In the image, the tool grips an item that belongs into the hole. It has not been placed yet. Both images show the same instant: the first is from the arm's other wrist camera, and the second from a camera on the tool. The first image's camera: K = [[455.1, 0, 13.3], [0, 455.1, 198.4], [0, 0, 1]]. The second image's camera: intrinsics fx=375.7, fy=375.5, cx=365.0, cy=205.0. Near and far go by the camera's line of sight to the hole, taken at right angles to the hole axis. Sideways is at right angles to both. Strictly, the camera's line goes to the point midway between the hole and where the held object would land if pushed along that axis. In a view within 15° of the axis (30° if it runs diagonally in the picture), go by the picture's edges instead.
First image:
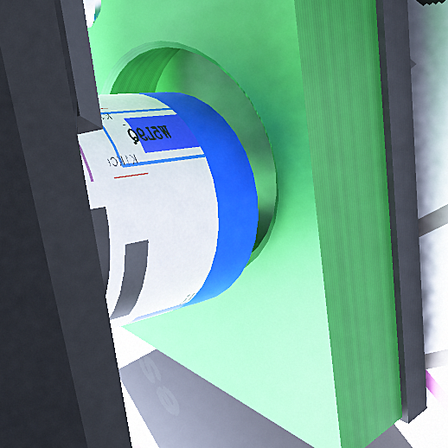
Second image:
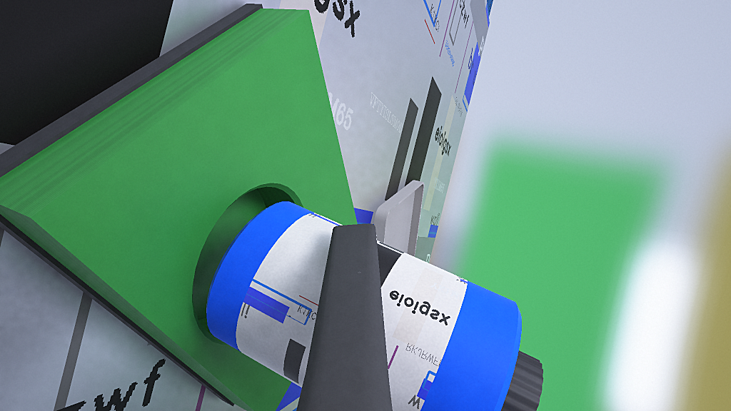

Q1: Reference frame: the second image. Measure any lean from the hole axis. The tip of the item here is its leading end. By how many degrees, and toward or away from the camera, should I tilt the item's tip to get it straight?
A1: 10 degrees, away from the camera.
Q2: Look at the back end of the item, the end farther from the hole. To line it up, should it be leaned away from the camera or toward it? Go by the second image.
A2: Toward it
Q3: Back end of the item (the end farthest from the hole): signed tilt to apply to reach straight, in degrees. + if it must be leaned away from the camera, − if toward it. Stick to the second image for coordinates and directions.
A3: -10°
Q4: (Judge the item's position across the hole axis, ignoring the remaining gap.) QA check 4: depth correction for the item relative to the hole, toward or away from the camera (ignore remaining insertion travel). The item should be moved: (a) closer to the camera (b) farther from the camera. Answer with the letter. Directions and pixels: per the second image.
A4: b
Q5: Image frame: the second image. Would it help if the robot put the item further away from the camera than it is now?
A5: Yes
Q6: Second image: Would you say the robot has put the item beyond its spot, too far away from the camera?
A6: No
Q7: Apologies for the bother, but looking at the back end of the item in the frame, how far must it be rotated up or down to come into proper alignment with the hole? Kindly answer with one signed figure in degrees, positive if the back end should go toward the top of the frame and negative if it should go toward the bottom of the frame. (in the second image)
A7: +6°
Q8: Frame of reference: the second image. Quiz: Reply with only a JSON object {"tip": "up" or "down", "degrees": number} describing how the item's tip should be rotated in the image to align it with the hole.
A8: {"tip": "down", "degrees": 6}
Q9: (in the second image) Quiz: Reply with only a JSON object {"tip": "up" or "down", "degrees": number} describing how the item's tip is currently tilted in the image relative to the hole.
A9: {"tip": "up", "degrees": 6}
